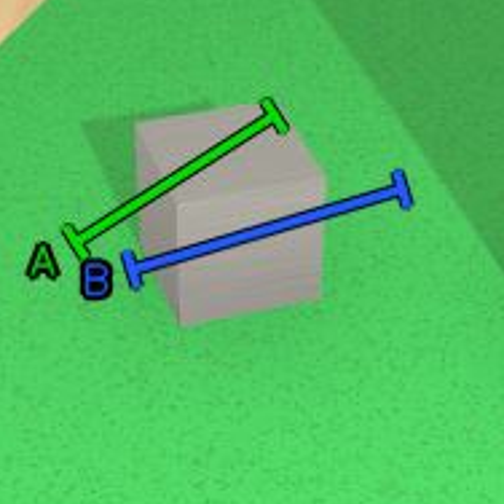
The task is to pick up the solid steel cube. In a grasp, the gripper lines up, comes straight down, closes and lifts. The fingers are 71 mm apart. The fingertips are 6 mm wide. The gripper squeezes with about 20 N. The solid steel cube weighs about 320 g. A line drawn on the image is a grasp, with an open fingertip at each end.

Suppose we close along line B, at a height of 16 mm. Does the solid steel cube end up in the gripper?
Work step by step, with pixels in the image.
Open fingertips: [131, 269] and [402, 189]
Way in: clear.
The fingers overlap it by 19 mm from their tips.
Width at the pads: 34 mm
Once gripped, the pads press on it head-on.
Weight: about 320 g
Center of mass: [228, 211], 9 mm horizontally from the middle of where it's gripped
The pads can hold that.
Answer: Yes
